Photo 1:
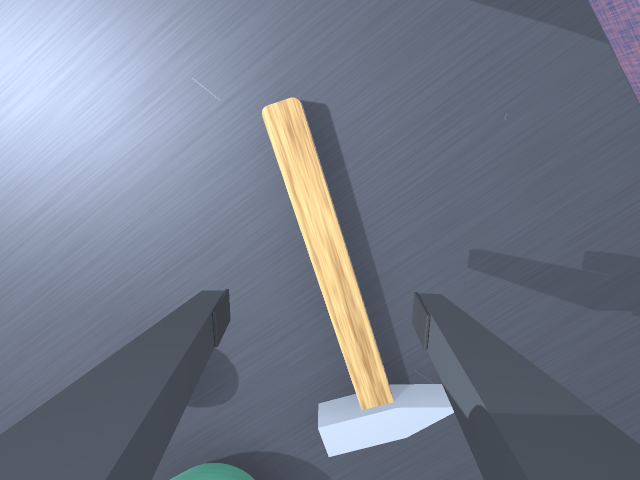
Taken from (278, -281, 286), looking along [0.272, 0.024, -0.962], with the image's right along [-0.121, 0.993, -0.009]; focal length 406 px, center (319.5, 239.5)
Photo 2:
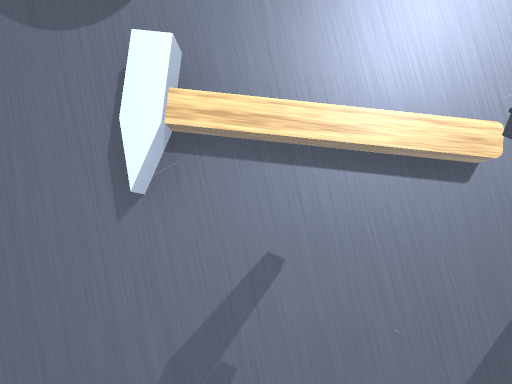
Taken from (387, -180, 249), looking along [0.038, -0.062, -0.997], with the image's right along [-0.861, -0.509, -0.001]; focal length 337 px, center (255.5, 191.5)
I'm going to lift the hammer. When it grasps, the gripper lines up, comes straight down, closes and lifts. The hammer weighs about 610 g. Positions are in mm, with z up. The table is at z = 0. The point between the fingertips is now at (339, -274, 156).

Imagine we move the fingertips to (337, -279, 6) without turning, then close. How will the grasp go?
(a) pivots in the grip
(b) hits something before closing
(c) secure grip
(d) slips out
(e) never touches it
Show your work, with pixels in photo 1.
Open fingertips: (270, 209) and (361, 210)
Their height above the table: 6 mm
Way in: clear.
The fingers overlap it by 16 mm from their tips.
Width at the pads: 30 mm
Once gripped, the pads press on it about 20° from head-on.
Weight: about 610 g
Center of mass: (371, 399), 156 mm horizontally from the middle of where it's gripped
That's more twist than the pads can resist.
Answer: a
